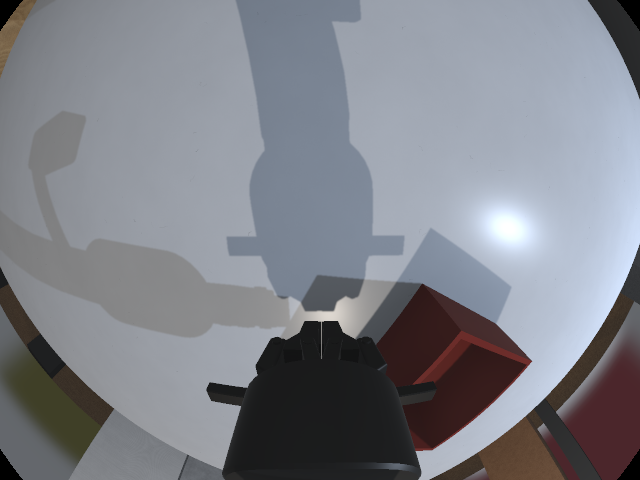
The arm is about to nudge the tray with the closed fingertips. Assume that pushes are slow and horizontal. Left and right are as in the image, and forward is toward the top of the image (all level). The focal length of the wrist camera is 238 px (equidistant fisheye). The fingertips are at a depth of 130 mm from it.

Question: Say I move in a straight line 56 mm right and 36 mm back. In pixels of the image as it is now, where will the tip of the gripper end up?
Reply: [403, 371]

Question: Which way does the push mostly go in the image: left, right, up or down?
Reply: right

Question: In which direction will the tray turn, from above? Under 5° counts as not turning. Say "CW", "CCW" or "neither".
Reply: neither
